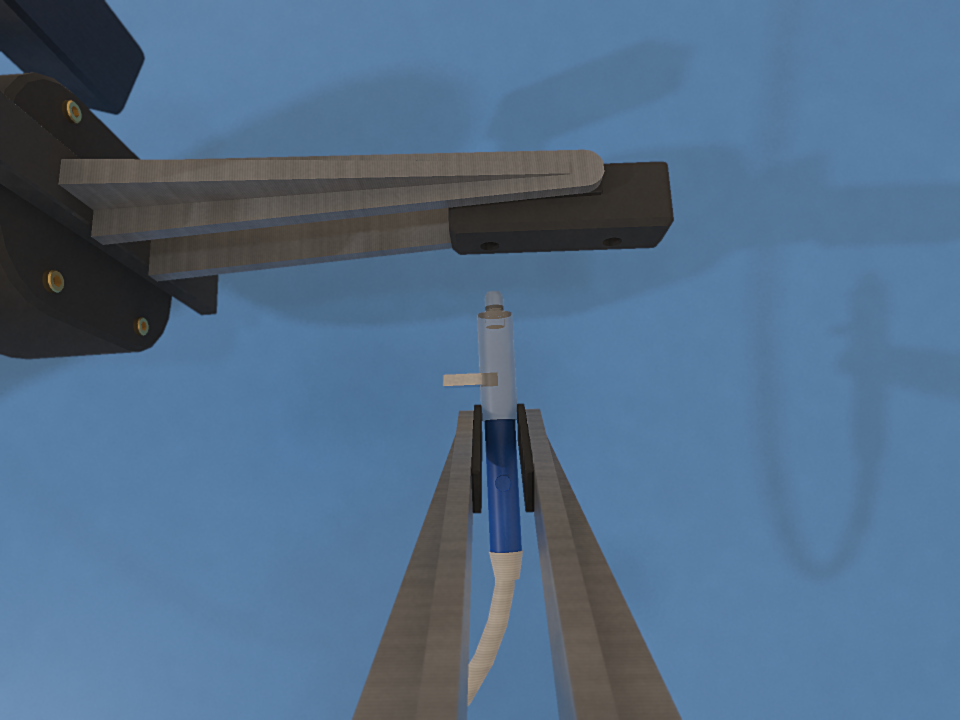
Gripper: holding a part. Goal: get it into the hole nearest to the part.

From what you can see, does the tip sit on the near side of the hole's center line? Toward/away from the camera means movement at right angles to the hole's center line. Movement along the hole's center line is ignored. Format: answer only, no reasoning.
yes
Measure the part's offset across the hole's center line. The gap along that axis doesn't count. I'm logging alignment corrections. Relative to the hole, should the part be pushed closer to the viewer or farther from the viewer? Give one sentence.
It should be pushed farther from the viewer.
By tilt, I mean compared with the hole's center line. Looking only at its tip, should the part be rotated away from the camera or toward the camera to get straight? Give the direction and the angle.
Away from the camera, 4°
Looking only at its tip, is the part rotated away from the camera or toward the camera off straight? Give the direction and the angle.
Toward the camera, 4°
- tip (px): (493, 292)
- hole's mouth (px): (489, 246)
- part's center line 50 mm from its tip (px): (503, 504)
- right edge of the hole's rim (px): (499, 245)
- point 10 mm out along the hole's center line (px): (491, 284)
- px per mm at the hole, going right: 4.0
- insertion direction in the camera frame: [-0.03, -0.97, 0.24]
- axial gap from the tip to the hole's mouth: 12.7 mm
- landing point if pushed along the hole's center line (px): (491, 244)
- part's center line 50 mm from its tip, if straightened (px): (501, 504)
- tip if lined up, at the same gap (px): (491, 294)
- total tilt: 4°
